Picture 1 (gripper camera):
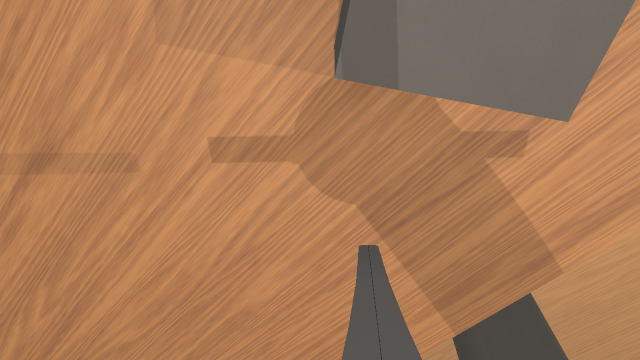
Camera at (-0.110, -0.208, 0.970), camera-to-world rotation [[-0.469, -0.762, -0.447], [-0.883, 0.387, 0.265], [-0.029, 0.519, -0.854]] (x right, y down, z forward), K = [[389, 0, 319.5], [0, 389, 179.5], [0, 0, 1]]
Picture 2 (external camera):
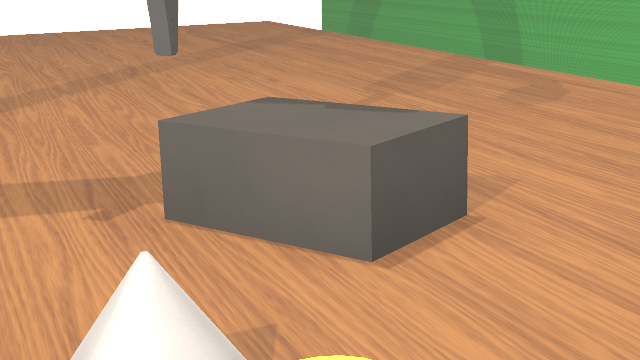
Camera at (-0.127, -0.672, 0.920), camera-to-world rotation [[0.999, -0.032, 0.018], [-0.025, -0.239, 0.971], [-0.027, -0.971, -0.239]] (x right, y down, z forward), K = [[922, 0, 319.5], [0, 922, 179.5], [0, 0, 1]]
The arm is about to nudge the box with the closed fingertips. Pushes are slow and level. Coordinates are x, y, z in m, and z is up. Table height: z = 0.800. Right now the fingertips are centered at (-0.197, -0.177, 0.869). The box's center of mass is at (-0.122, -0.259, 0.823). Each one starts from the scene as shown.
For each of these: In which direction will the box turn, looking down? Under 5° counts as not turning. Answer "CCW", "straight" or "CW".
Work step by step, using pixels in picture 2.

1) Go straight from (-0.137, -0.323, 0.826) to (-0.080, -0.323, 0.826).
Center of mass: (313, 167)
Path: (278, 201) to (423, 196)
Looking along the push, its line passes 0.065 m right of the center of mass.
Pushing on the right turns it counterclockwise.
Answer: CCW

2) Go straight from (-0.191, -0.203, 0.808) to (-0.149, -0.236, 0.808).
Center of mass: (313, 167)
Path: (180, 176) to (257, 189)
Looking along the push, its line passes 0.001 m left of the center of mass.
That leaves almost no lever to turn it.
Answer: straight
